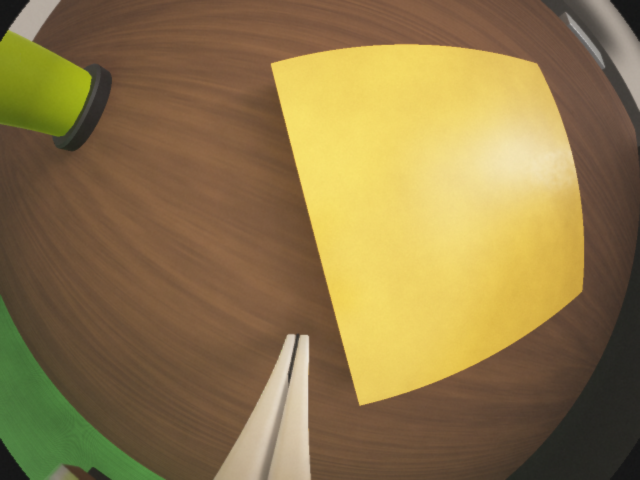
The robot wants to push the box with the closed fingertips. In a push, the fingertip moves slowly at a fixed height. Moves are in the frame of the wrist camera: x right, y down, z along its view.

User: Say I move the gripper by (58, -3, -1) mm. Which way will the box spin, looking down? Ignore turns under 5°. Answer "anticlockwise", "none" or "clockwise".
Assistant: anticlockwise

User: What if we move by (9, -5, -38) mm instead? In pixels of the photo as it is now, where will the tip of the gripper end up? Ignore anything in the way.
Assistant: (311, 371)

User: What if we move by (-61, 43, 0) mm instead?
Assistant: (212, 391)

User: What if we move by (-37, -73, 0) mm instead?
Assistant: (232, 217)

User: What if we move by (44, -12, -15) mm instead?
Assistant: (381, 333)
